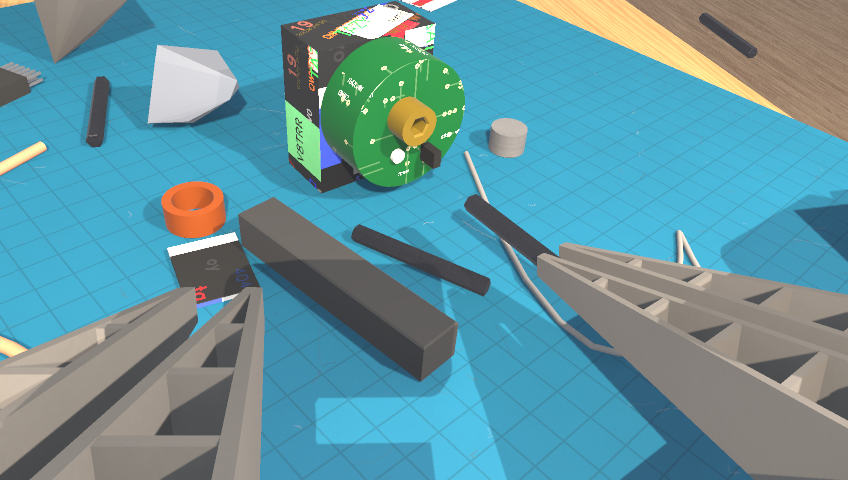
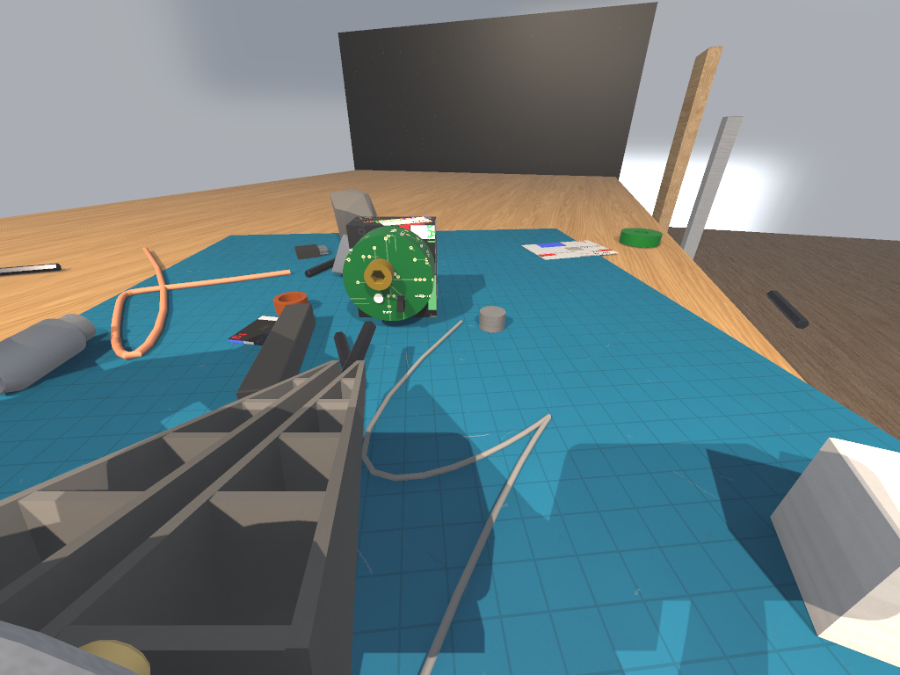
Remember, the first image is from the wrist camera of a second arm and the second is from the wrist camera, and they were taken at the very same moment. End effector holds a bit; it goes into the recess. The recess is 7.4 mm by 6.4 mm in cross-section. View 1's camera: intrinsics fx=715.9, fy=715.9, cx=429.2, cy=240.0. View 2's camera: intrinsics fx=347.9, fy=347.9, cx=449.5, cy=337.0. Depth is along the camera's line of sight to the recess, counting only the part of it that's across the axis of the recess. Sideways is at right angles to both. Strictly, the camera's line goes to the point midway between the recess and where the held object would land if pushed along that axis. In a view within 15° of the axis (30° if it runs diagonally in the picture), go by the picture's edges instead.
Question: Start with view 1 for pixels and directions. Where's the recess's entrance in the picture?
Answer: (419, 127)
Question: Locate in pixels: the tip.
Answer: (470, 201)
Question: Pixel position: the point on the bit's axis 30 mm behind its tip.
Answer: (531, 248)
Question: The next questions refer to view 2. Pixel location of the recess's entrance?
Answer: (378, 277)
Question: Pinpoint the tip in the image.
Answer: (369, 326)
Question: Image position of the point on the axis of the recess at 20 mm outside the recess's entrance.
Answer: (370, 291)
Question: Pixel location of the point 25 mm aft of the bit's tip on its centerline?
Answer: (357, 354)
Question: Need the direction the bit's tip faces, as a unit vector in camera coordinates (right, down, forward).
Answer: [0.00, -0.50, 0.87]
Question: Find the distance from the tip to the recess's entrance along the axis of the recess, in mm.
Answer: 31 mm
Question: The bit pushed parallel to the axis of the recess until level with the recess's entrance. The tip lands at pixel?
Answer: (380, 301)
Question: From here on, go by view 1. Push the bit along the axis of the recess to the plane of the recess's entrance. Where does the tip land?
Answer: (417, 160)
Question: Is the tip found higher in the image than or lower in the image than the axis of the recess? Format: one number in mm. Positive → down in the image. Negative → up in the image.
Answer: 10
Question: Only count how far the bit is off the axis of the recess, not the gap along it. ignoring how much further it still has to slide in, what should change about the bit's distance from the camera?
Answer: make it closer
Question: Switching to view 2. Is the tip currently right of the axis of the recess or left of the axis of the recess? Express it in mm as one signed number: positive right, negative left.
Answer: 7
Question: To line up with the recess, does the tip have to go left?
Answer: yes
